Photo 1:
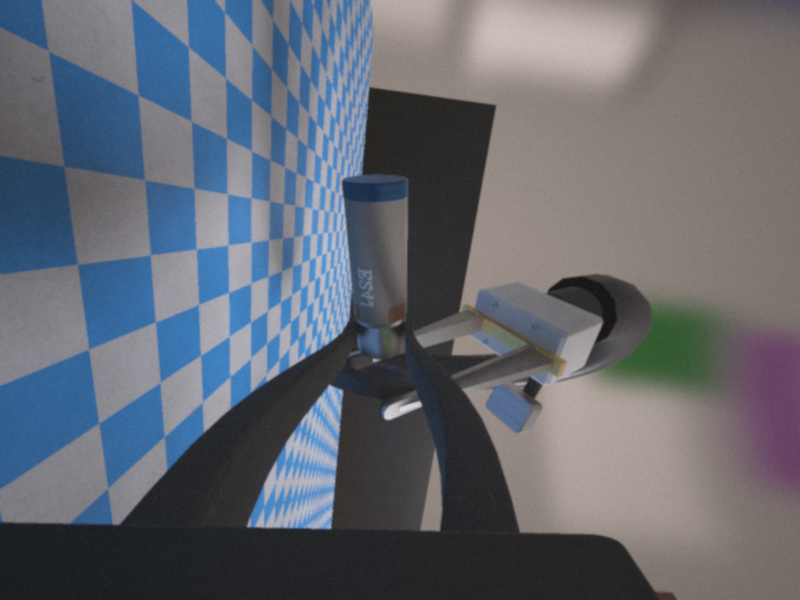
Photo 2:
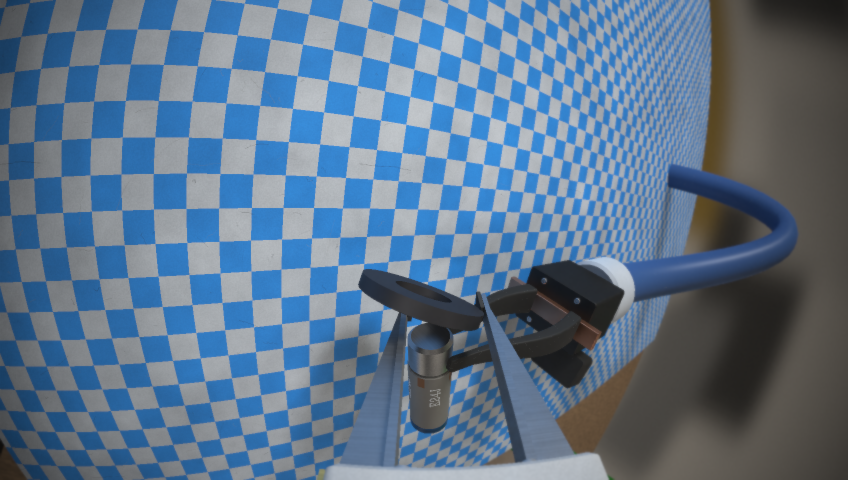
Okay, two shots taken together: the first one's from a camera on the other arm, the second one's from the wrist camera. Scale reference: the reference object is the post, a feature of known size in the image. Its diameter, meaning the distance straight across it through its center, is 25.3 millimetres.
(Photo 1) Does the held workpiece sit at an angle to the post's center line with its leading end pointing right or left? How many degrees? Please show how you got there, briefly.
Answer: Leading end at [377, 370]
10 mm back along its center line: [374, 387]
If it were straight, that would be at [378, 383]
The difference has a component of 4.0 px left
At about 1.69 px/mm, that's 4.0 / 1.69 = 2.4 mm
Its tail end leans asin(2.4 / 10) = 14° that way, so its leading end points right
So: right, 14 degrees
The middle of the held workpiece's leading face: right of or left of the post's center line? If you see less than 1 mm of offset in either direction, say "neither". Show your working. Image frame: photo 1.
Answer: Leading end at [377, 370], post at [382, 346]
Gap along the axis ≈ 21.4 mm
Pushed straight on, it lands at [375, 341]
Its miss has a component of 5.8 px left
Scale that way ≈ 1.84 px/mm
Offset = 5.8 / 1.84 = 3.2 mm
So: left
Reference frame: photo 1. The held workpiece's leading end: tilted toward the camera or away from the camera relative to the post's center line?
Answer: away
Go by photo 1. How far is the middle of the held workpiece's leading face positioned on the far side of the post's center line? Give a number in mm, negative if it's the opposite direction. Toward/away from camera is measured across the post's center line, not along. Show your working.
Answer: Photo 1: leading end at [377, 370], post at [382, 346]
Photo 2: leading end at [418, 305], post at [430, 335]
Let g be the gap along the axis, d the offset away from photo 1's camera, and s the offset to the right in photo 1
s ≈ -3.2 mm
In photo 1 it looks 13.8 mm out along the axis: 0.79 g - 0.61 d - 0.01 s = 13.8
In photo 2 it looks -6.1 mm across the axis (right is positive): -0.87 d + 0.5 s = -6.1
Solving: g = 21.4 mm, d = 5.2 mm
So: 5.2
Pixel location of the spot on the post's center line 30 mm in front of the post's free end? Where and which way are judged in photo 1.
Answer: [383, 387]
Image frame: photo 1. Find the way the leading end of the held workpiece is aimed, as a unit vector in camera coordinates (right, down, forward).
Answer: [0.18, -0.98, 0.06]
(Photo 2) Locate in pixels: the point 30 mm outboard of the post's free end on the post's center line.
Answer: [431, 292]
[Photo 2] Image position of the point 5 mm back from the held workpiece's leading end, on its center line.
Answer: [422, 295]
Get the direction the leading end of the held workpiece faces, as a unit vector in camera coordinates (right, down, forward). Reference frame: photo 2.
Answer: [-0.34, 0.94, 0.00]
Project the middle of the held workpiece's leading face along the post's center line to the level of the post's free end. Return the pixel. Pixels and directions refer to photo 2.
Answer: [419, 335]
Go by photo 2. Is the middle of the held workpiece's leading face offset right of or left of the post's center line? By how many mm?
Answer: left, 6.1 mm
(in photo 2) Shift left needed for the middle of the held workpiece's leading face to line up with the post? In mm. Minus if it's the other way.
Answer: -6.1
